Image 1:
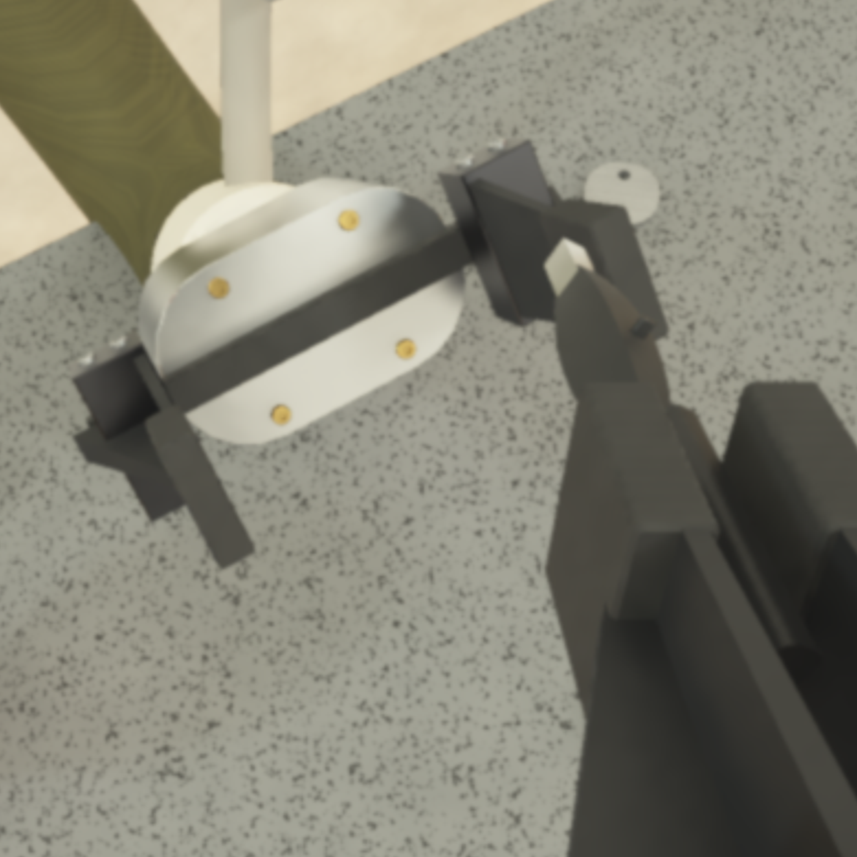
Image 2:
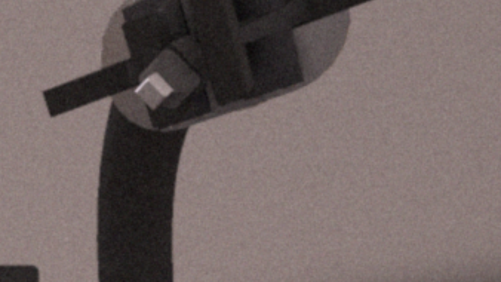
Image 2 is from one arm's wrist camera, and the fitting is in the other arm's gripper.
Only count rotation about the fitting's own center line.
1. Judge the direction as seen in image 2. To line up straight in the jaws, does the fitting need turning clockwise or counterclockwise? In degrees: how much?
Clockwise, 27°

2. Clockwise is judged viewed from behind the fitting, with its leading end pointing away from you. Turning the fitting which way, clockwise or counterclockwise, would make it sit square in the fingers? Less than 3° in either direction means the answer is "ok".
Counterclockwise

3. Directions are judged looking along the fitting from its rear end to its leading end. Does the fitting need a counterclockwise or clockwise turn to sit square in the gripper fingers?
Counterclockwise
